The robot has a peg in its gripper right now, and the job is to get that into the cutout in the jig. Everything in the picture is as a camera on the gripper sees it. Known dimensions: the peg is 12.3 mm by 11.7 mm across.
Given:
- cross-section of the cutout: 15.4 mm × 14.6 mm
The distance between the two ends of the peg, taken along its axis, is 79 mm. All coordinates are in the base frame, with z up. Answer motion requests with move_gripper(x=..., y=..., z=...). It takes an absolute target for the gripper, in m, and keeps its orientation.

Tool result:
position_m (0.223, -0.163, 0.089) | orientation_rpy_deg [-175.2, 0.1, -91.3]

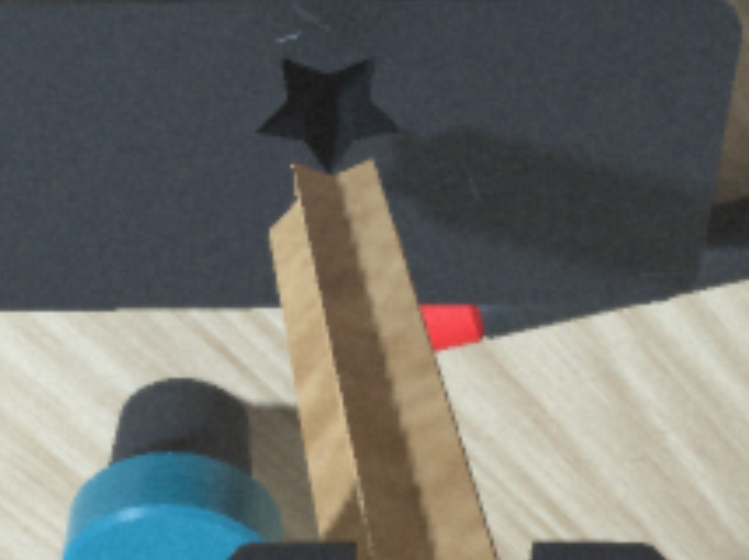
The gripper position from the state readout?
(0.223, -0.163, 0.089)
